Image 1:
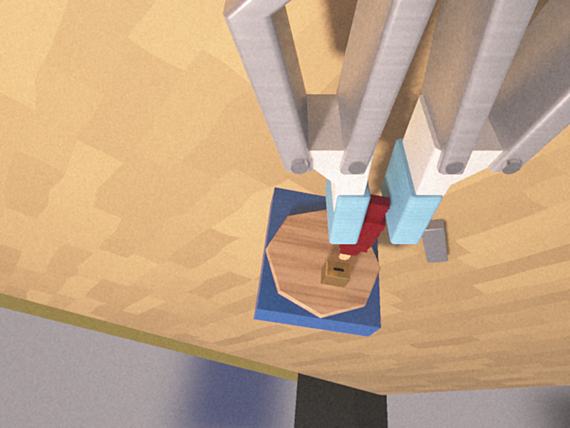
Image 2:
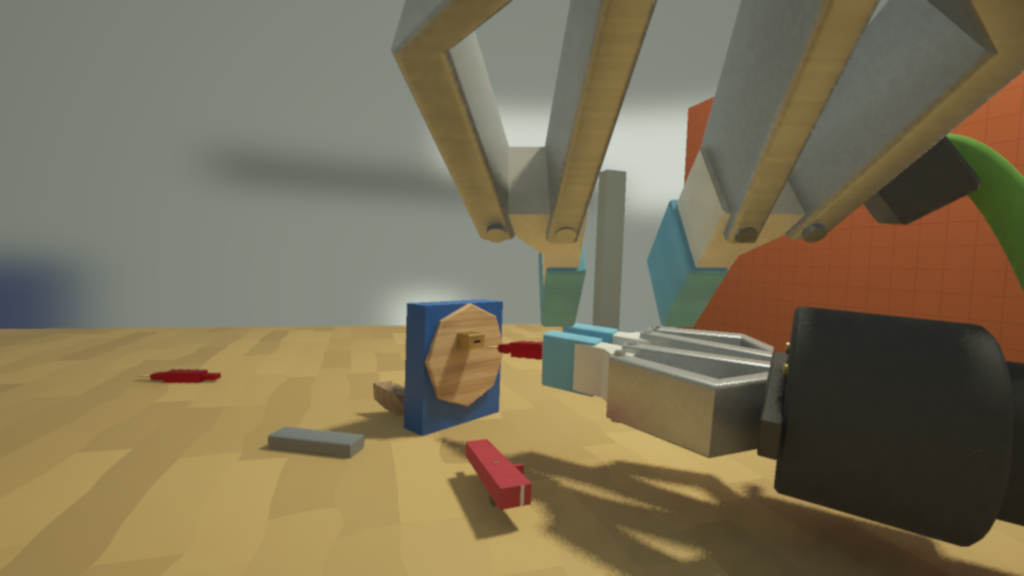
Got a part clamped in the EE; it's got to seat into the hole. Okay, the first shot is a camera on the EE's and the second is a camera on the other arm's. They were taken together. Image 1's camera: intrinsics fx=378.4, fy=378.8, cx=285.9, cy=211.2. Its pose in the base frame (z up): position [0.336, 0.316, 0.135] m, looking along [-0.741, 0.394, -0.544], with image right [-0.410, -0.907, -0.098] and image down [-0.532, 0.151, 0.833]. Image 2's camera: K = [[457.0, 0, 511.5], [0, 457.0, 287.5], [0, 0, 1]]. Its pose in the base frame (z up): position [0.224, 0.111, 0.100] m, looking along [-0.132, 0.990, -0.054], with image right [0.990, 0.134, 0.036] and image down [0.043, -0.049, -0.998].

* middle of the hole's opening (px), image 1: (338, 269)
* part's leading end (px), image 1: (342, 259)
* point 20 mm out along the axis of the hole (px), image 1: (351, 252)
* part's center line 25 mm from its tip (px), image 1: (355, 238)
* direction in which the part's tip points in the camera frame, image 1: [-0.09, 0.46, 0.88]
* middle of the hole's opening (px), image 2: (477, 341)
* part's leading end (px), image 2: (487, 346)
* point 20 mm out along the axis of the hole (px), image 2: (501, 346)
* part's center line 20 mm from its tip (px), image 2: (515, 348)
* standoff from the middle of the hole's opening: 8.4 mm
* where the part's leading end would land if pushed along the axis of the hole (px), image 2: (477, 344)
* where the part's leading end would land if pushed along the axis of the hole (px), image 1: (337, 266)
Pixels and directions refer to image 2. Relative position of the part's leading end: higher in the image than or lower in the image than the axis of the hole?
lower
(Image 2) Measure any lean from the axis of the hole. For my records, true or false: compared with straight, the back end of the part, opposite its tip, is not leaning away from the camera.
False
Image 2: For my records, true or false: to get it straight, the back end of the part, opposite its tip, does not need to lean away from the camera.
True
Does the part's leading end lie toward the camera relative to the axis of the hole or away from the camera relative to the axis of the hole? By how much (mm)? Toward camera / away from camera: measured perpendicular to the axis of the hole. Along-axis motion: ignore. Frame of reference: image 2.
away, 0.9 mm
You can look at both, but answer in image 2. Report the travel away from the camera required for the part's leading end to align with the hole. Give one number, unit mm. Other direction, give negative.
-0.9
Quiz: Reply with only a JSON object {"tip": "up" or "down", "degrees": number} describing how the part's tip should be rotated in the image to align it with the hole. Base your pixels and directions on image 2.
{"tip": "up", "degrees": 6}
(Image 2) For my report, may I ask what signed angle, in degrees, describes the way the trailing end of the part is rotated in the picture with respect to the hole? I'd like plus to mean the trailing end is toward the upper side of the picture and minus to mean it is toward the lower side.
+6°
